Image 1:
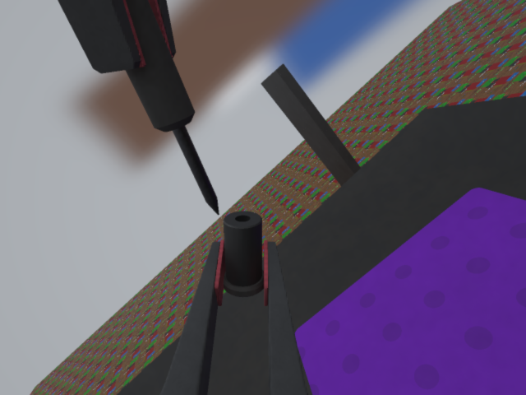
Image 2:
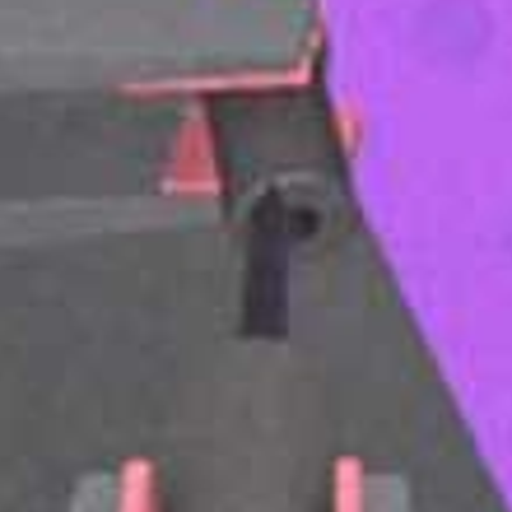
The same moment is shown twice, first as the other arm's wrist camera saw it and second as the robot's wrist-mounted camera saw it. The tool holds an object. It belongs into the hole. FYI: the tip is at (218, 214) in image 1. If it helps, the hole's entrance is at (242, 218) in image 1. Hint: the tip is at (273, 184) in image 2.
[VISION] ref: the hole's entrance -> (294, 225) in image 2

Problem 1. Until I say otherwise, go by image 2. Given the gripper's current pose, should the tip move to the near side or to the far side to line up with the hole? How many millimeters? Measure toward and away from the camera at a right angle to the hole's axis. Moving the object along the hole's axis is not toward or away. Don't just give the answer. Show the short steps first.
Image 2: tip at (273, 184), hole at (294, 225)
Image 1: tip at (218, 214), hole at (242, 218)
Let g be the gap along the axis, d the offset away from image 2's camera, and s the offset to the right in image 2
s ≈ -1.1 mm
In image 2 it looks -4.2 mm out along the axis: 0.75 g + 0.67 d = -4.2
In image 1 it looks -8.1 mm across the axis (right is positive): 0.98 d + 0.18 s = -8.1
Solving: g = 1.6 mm, d = -8.1 mm
Final answer: far side, 8.1 mm

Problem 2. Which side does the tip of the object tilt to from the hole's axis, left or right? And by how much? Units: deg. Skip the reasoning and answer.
right, 8°

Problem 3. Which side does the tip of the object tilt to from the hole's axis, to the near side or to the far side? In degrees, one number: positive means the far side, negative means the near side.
17

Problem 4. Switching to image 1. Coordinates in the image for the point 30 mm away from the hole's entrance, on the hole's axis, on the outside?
(240, 128)

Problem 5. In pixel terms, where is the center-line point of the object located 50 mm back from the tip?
(146, 57)

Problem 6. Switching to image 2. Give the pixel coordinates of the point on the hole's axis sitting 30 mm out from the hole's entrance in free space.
(351, 482)

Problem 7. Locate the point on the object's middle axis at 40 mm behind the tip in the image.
(253, 462)

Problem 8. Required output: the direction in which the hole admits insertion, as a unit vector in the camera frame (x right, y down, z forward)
[-0.17, -0.73, 0.66]

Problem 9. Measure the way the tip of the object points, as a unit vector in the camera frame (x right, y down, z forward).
[0.01, -0.53, 0.85]

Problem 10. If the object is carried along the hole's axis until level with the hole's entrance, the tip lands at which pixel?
(270, 172)

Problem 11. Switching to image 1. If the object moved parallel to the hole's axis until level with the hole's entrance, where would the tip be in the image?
(218, 218)

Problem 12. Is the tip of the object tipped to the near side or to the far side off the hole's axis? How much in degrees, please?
far side, 4°

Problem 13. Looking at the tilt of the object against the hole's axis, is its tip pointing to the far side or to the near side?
far side
